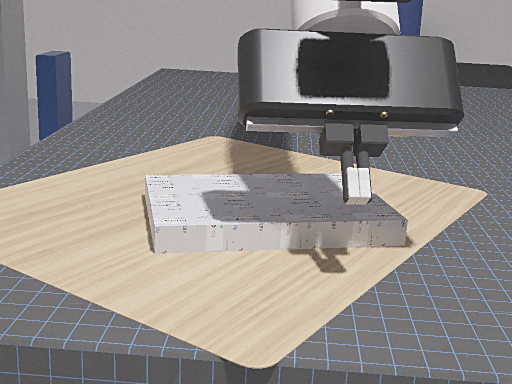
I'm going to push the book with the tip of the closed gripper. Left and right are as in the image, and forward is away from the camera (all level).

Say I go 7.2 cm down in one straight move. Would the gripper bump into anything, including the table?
Yes
